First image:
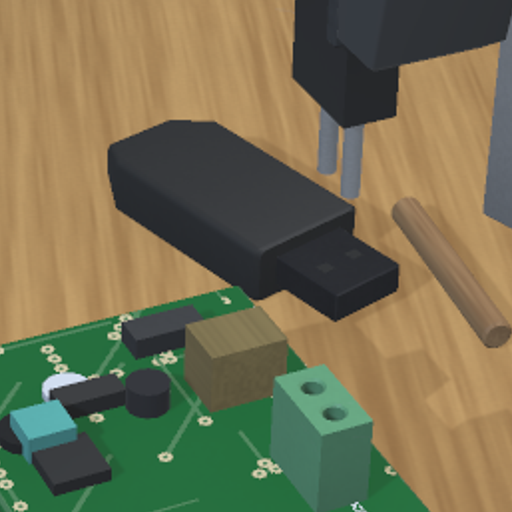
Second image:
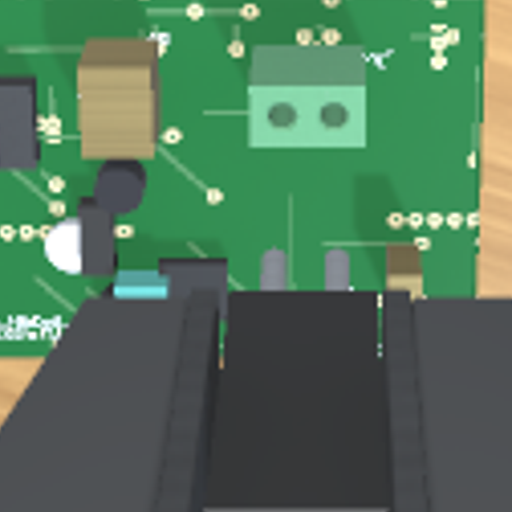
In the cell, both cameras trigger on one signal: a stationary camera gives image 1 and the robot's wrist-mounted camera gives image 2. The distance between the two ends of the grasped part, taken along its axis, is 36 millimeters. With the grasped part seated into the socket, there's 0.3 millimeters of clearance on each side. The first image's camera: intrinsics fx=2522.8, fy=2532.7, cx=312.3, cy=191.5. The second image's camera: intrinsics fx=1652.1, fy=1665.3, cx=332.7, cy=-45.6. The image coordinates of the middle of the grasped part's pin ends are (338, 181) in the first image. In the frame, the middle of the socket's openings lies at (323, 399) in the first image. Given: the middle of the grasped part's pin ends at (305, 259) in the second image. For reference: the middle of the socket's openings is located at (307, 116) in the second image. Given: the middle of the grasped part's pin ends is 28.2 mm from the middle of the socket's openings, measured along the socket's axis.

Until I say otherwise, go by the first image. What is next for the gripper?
It's lined up and straight, so guide it straight in.
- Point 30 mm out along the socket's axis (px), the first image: (338, 165)
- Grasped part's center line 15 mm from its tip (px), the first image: (345, 55)
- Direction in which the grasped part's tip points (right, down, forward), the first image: [-0.05, 0.85, 0.53]
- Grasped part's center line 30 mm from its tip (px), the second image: (298, 492)
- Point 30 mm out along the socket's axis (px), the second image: (303, 270)
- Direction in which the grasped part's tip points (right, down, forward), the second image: [0.00, -0.32, 0.95]
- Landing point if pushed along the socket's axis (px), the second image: (309, 116)
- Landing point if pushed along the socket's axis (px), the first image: (323, 400)
